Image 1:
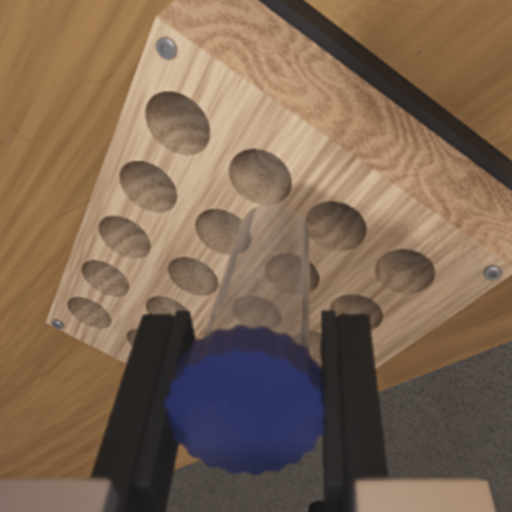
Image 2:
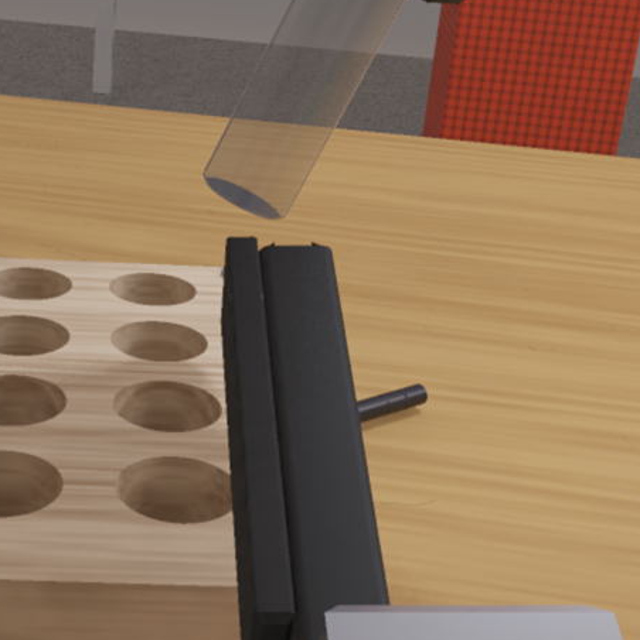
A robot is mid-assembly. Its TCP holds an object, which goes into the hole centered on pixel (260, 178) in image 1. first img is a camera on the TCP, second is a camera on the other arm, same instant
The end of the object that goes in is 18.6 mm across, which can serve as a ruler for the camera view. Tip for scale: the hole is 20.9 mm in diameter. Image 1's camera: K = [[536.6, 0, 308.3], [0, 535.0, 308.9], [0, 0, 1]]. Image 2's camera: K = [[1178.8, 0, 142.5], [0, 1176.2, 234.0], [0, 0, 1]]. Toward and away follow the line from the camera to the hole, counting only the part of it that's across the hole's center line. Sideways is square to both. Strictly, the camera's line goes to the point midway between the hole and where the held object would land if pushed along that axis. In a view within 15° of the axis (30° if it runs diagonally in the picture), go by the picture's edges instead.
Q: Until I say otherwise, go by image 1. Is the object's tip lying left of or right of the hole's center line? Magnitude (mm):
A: Right, 10.4 mm
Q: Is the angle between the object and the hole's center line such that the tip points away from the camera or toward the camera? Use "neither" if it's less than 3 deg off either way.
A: Away
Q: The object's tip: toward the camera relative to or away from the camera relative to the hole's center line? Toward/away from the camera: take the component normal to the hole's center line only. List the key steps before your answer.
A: Image 1: tip at [273, 236], hole at [260, 178]
Image 2: tip at [242, 198], hole at [159, 340]
Let g be the gap along the axis, d the offset away from image 1's camera, and s the offset to the right in image 1
s ≈ 10.4 mm
In image 1 it looks 11.5 mm out along the axis: 0.61 g + 0.79 d - 0.04 s = 11.5
In image 2 it looks 29.2 mm out along the axis: 0.91 g - 0.1 d - 0.4 s = 29.2
Solving: g = 35.3 mm, d = -12.2 mm
Final answer: Toward
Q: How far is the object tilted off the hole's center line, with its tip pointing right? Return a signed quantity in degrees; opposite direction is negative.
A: -4
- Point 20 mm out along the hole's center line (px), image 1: [241, 215]
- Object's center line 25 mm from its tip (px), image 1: [267, 277]
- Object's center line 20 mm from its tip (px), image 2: [290, 108]
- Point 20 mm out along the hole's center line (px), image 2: [165, 253]
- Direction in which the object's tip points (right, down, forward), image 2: [-0.43, 0.85, 0.29]
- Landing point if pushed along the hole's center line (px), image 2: [226, 360]
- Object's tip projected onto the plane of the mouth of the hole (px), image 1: [304, 164]
